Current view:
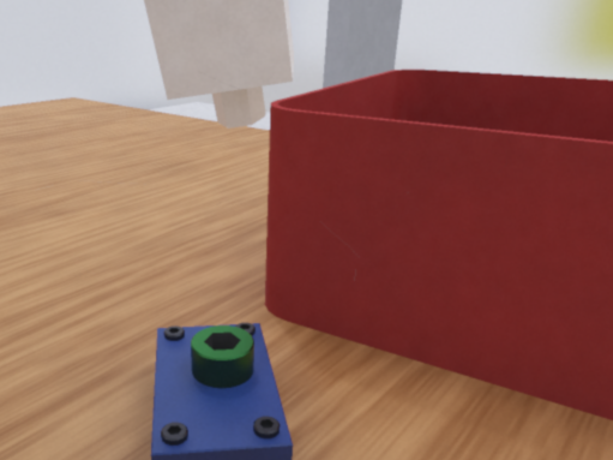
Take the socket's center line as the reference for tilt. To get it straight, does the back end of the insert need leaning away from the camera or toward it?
Away from the camera
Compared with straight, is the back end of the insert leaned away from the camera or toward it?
Toward the camera
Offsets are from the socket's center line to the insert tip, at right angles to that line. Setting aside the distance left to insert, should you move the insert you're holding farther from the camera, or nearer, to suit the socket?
Farther
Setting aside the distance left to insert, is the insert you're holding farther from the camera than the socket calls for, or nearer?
Nearer
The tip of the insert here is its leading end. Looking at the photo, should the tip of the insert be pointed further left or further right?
It should be pointed further left.
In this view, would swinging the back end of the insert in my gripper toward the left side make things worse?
Yes
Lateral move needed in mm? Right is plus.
-4.6 mm
